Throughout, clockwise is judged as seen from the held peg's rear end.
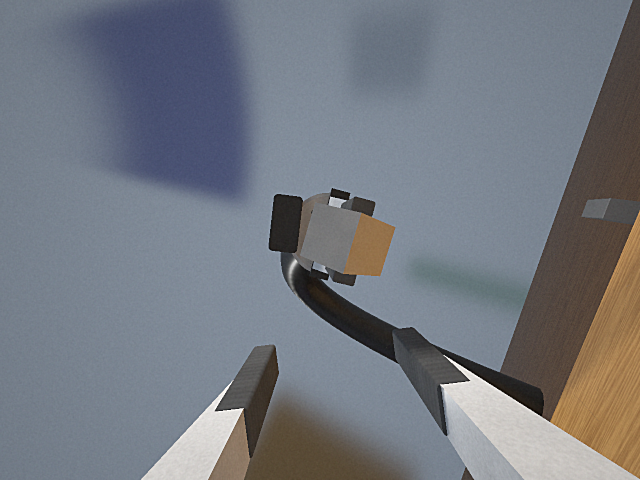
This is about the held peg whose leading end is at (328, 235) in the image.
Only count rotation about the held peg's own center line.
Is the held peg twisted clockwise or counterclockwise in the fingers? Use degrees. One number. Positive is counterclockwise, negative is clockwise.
2.5
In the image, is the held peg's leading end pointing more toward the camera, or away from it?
toward
